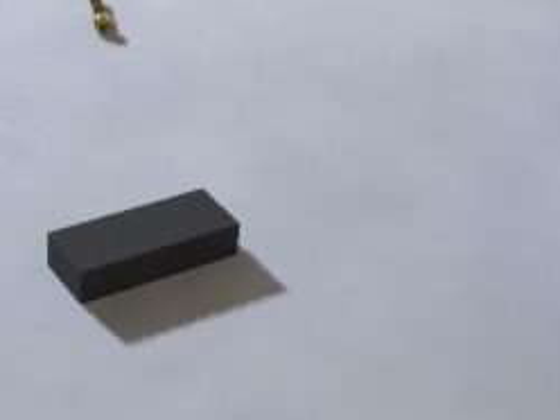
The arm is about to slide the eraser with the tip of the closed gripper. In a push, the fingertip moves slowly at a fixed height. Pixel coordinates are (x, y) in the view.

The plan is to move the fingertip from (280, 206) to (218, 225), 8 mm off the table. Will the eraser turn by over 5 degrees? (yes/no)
no
